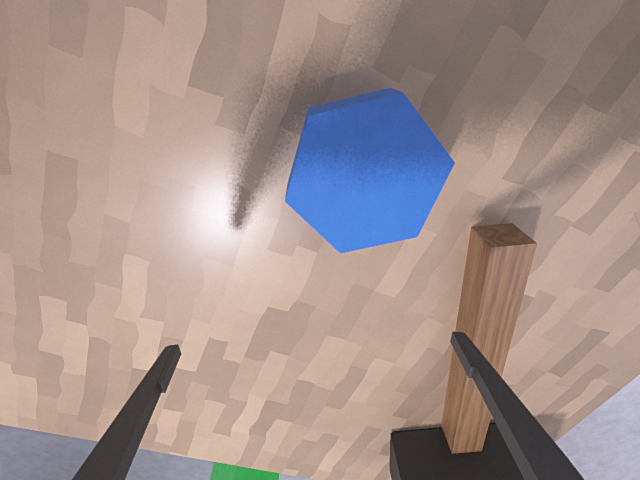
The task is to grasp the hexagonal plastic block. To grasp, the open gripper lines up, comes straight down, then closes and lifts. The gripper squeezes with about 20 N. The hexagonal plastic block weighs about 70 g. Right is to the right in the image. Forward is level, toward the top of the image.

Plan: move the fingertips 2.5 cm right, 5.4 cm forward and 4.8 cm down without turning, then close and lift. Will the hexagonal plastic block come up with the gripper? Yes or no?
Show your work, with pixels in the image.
Open fingertips: (247, 178) and (487, 170)
Their height above the table: 1.0 cm
Way in: clear.
The fingers overlap it by 1.2 cm from their tips.
Width at the pads: 6.7 cm
Once gripped, the pads press on it about 20° from head-on.
Weight: about 70 g
Center of mass: (364, 174), 0.1 cm horizontally from the middle of where it's gripped
The pads can hold that.
Answer: Yes

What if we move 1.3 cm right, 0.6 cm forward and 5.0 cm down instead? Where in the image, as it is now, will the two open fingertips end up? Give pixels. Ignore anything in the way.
(234, 266) and (441, 258)

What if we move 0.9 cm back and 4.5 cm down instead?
(211, 296) and (415, 287)

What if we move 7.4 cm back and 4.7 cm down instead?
(228, 376) and (400, 368)

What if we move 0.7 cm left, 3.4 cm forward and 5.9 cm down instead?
(191, 209) and (406, 201)

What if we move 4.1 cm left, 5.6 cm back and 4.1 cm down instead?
(151, 364) and (337, 355)

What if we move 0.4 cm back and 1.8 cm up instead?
(166, 394) and (467, 379)
